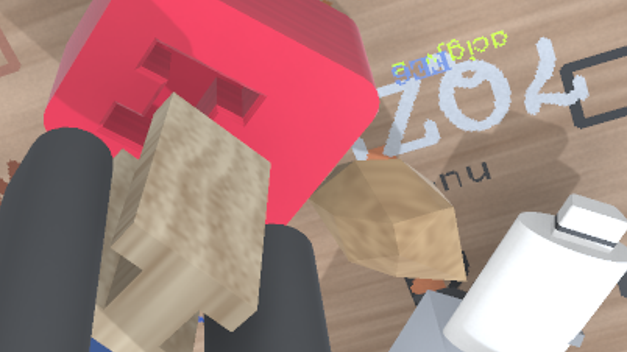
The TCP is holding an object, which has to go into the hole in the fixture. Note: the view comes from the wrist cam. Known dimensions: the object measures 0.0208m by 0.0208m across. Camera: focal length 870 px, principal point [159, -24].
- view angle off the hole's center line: 34 degrees
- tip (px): [186, 165]
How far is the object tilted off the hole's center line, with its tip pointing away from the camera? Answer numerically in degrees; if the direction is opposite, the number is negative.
2
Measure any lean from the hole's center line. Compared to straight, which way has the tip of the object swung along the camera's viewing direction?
Away from the camera
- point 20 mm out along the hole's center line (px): [174, 184]
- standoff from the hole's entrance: 9.2 mm
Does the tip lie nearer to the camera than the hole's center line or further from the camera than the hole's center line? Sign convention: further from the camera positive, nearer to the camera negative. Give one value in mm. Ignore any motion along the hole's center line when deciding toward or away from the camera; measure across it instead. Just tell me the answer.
4.3
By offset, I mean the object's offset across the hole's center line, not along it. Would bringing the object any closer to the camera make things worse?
No
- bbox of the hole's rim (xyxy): [107, 46, 253, 175]
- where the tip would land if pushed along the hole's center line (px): [187, 134]
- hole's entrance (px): [179, 113]
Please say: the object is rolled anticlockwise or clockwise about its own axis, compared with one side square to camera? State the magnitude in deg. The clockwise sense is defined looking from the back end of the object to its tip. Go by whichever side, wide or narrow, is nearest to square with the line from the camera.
25 degrees clockwise
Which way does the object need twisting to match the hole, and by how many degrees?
Counterclockwise, 7°
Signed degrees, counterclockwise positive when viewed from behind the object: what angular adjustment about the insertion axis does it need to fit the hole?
+7
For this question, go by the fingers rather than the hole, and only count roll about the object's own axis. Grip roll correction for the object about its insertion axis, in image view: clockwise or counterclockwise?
counterclockwise
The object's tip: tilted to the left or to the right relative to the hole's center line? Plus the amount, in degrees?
6 degrees right
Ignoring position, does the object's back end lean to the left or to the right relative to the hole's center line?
left
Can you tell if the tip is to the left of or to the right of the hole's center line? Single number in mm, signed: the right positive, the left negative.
1.7
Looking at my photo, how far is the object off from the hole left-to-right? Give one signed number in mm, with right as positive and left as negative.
+1.7 mm
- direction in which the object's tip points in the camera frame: [0.17, -0.39, 0.91]
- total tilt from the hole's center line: 7 degrees
